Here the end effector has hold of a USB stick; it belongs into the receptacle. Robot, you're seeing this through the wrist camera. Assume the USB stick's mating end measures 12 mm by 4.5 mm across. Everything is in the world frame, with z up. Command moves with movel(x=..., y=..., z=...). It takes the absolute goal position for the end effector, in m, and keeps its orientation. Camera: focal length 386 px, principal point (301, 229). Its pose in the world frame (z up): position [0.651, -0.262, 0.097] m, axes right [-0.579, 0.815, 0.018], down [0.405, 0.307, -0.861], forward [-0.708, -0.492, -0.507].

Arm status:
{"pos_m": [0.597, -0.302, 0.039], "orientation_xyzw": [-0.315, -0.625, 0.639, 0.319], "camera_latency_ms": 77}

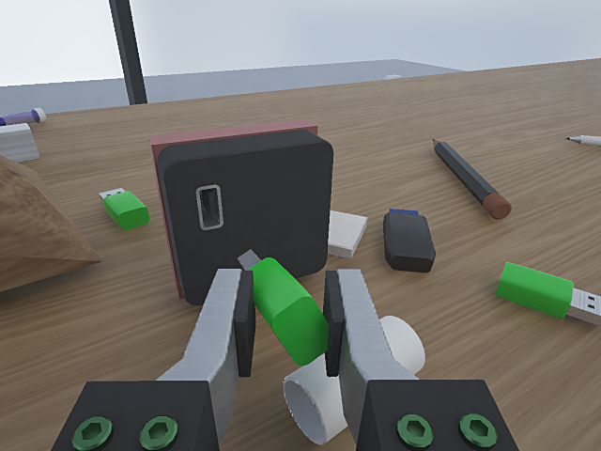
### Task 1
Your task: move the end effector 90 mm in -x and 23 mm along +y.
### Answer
movel(x=0.507, y=-0.279, z=0.039)
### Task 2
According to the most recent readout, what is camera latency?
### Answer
77 ms
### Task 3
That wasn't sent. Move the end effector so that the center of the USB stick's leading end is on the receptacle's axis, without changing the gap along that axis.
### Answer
movel(x=0.602, y=-0.305, z=0.048)
